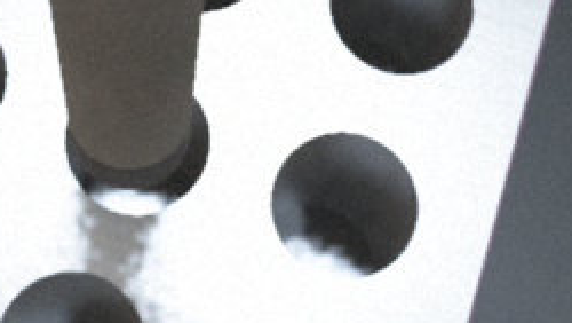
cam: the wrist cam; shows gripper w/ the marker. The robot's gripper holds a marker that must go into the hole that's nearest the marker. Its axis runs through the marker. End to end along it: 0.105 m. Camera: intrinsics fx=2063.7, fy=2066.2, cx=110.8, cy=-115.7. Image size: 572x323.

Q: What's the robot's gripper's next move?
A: It's lined up and straight, so slide it straight in.

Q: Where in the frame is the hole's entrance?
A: [137, 139]

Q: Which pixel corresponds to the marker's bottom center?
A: [129, 131]

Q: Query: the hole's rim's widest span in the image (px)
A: 148 px

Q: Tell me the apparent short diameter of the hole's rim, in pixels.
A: 145 px

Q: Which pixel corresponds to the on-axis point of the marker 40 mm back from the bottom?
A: [126, 16]

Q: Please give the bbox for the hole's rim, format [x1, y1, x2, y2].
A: [63, 67, 211, 213]

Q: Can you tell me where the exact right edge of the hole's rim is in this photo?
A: [211, 139]

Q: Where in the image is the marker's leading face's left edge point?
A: [80, 132]

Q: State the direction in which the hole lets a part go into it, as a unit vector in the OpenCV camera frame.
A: [0.01, 0.33, 0.95]

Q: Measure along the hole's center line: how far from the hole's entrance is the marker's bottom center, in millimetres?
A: Hard to tell when looking along the axis: roughly 0 to 18 mm. A side view would help.

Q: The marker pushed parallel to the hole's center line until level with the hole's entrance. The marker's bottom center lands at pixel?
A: [129, 139]

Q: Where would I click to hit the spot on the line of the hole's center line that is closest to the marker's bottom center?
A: [137, 132]

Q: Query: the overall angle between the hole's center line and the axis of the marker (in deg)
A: 0 deg
